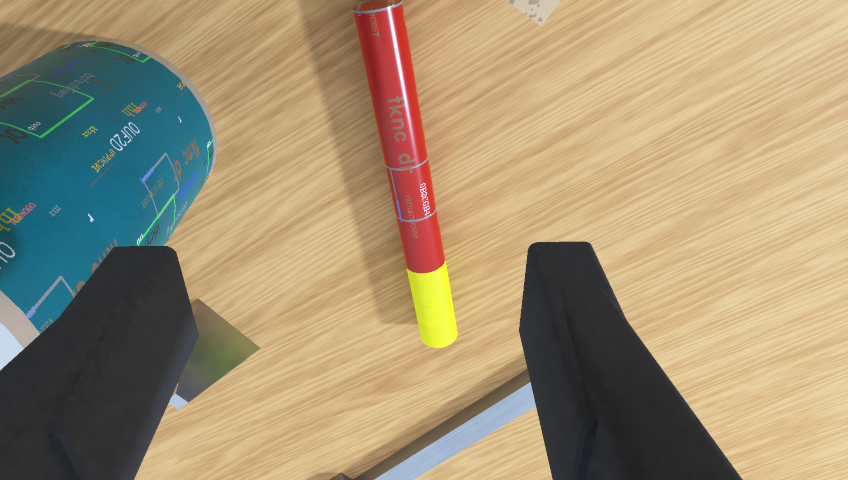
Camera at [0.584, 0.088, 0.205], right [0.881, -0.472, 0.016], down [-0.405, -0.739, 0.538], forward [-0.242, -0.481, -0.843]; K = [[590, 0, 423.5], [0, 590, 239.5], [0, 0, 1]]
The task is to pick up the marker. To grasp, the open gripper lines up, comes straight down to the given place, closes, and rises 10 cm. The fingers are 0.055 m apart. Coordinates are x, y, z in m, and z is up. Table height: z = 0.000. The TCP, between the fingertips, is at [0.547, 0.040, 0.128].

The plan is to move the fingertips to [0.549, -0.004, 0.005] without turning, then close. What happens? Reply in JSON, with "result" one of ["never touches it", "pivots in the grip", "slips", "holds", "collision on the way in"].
{"result": "holds"}

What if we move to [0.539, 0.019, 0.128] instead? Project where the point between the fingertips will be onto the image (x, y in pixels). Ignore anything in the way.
[377, 388]

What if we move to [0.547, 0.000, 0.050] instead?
[445, 229]

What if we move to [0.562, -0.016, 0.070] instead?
[518, 284]

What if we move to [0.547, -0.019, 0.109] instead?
[491, 413]

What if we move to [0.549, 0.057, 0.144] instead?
[287, 268]

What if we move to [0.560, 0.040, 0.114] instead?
[421, 217]
